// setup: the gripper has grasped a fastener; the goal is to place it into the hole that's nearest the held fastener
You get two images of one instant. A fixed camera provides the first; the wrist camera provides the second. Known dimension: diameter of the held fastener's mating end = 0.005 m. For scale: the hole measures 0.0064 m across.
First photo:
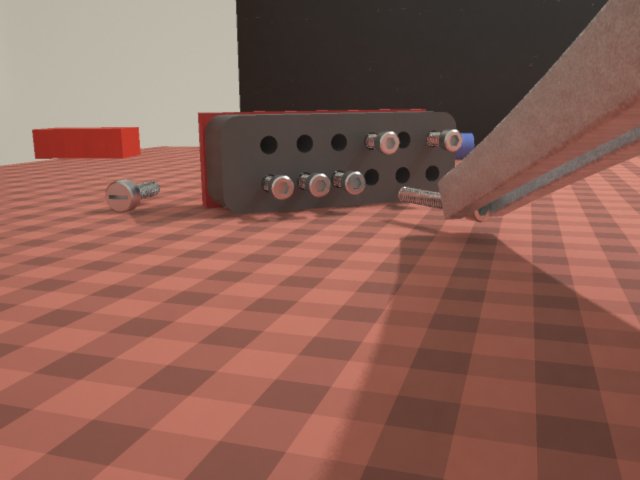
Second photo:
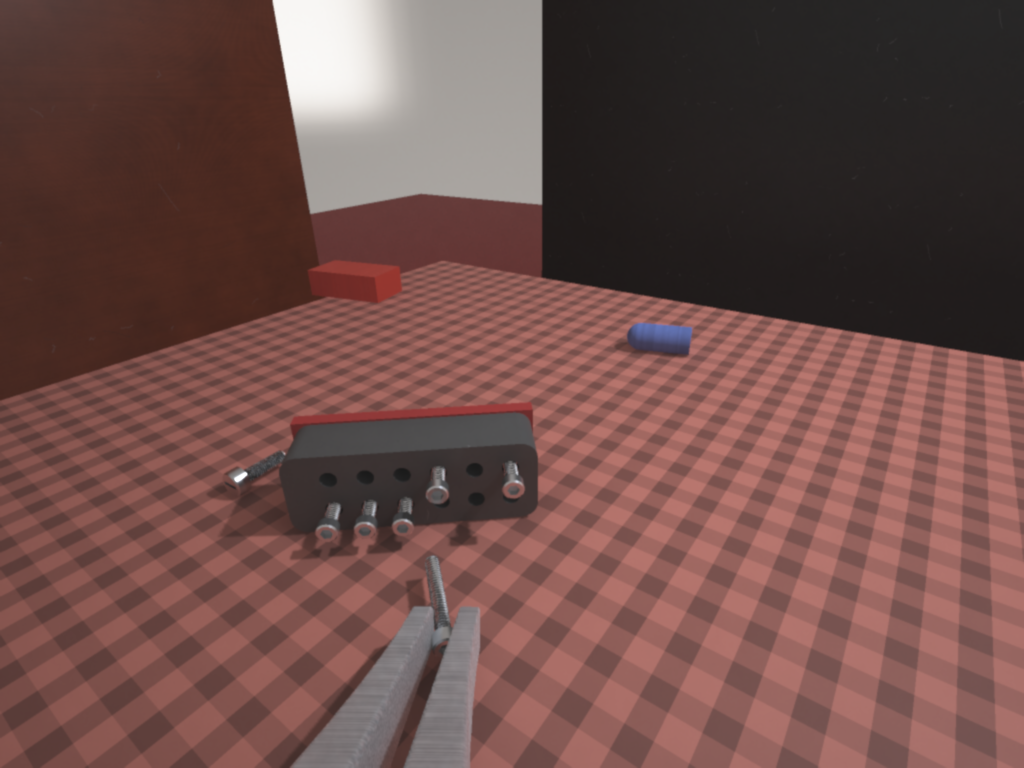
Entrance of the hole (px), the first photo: [371, 177]
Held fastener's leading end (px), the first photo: [403, 194]
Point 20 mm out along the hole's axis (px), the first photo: [398, 183]
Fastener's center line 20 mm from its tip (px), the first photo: [445, 202]
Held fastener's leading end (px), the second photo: [431, 560]
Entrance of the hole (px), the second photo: [441, 501]
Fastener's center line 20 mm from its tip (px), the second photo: [439, 607]
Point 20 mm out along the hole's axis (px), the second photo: [439, 538]
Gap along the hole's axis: 28 mm
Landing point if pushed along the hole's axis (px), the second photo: [434, 507]
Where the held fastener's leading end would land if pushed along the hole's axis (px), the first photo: [365, 184]
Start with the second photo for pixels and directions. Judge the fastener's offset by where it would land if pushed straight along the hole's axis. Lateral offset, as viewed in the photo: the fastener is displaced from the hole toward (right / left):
Left
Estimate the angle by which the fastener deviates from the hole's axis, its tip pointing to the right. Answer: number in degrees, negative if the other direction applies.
-9
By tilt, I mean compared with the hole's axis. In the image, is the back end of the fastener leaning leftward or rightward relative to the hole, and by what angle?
Rightward, 9°
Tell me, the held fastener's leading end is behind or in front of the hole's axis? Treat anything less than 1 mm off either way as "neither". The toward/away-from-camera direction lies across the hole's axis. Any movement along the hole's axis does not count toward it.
Behind
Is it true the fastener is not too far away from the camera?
No
